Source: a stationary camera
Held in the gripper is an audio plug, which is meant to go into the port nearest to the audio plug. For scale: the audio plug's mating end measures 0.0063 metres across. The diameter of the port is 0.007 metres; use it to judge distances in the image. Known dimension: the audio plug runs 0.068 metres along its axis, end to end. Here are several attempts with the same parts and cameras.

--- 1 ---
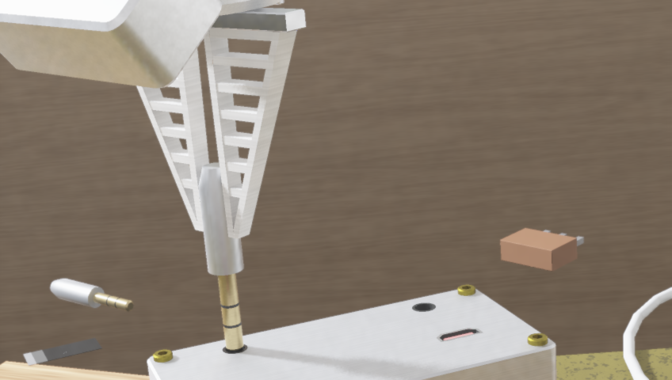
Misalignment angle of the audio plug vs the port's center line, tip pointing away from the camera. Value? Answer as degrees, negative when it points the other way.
0

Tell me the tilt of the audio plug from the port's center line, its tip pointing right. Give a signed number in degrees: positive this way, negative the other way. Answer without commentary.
0

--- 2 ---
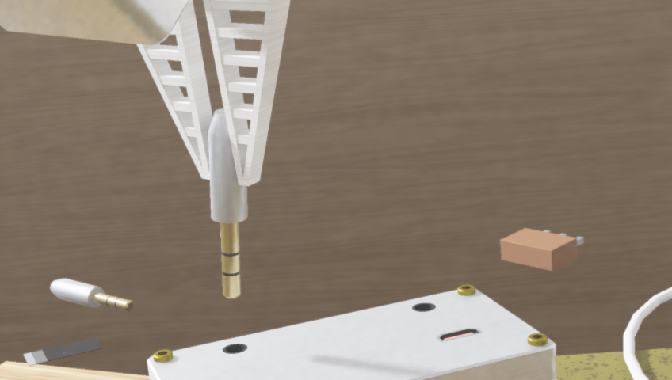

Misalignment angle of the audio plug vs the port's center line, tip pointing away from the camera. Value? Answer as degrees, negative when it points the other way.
5

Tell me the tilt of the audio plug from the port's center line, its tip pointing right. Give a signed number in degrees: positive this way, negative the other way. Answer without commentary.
-4

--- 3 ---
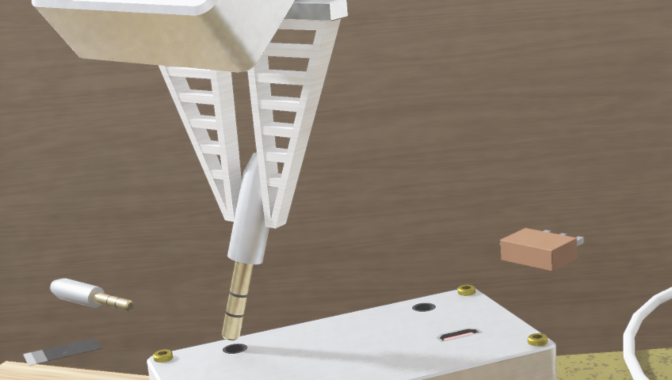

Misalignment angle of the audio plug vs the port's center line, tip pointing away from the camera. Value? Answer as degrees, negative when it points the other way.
-2

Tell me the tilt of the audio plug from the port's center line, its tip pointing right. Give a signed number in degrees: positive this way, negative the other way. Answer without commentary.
-16

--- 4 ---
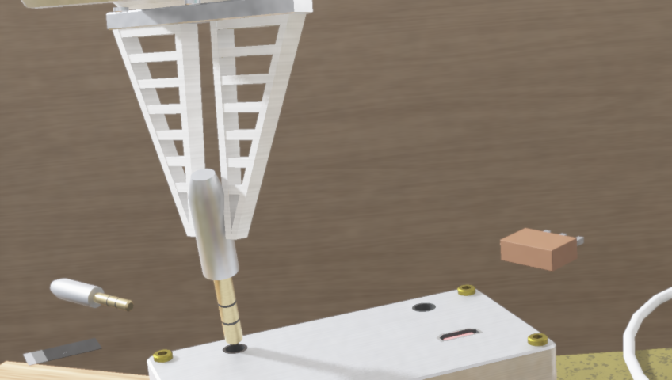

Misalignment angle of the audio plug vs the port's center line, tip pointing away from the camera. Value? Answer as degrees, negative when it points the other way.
12

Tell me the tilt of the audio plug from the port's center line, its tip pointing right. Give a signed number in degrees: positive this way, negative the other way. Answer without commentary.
4

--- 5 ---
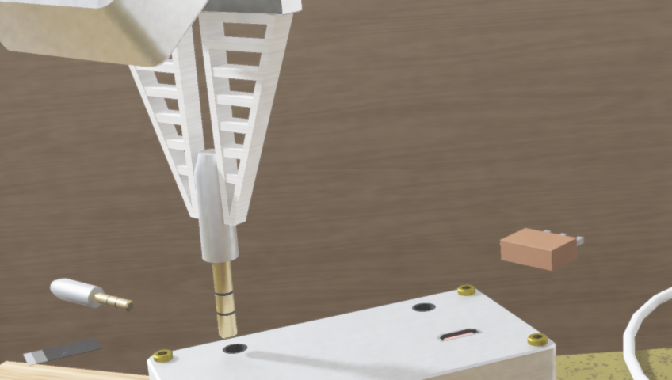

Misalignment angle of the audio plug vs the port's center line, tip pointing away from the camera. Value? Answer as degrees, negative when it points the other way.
1

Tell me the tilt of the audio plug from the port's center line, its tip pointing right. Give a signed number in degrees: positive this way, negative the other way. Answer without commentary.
-1

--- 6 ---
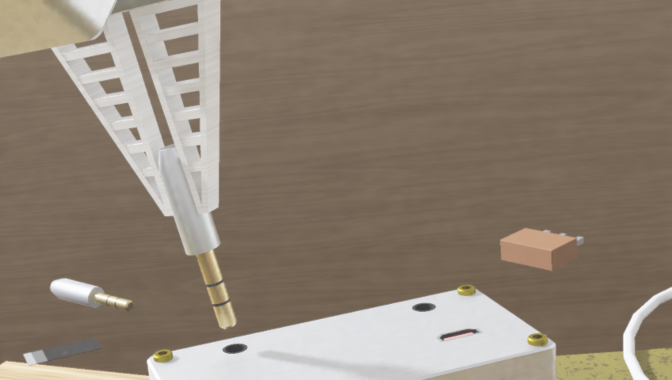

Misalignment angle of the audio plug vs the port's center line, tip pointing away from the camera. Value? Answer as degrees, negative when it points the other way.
-3

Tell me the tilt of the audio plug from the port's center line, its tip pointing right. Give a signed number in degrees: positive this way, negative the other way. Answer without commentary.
11
